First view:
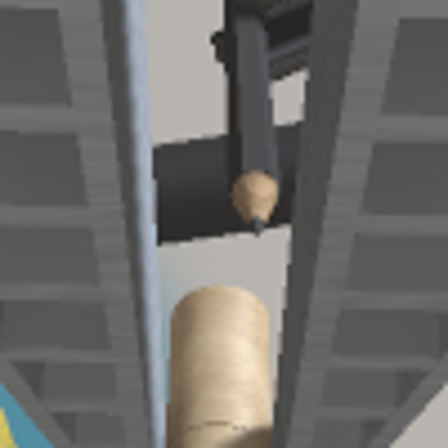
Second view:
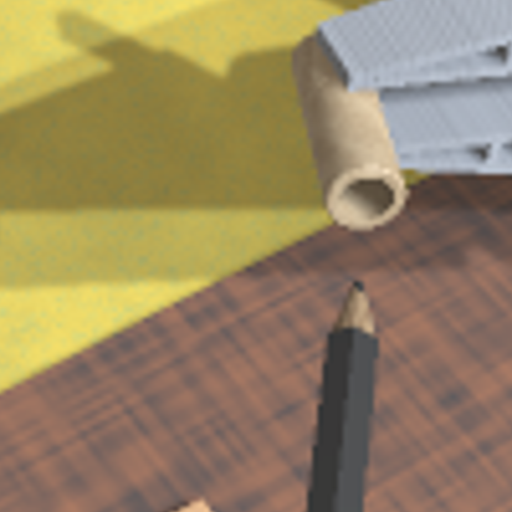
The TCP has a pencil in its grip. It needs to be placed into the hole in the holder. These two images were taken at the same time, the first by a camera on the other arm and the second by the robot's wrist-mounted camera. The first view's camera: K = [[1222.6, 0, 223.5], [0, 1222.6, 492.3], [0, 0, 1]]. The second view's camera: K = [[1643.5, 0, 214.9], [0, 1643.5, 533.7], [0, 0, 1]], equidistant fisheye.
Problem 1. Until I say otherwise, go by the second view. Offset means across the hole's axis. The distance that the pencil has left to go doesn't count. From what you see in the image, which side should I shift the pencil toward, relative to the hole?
The right

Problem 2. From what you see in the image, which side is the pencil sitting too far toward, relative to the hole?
The left

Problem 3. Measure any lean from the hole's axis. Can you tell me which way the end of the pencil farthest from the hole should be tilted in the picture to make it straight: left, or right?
Right

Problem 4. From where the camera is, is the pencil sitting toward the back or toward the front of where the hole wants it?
front
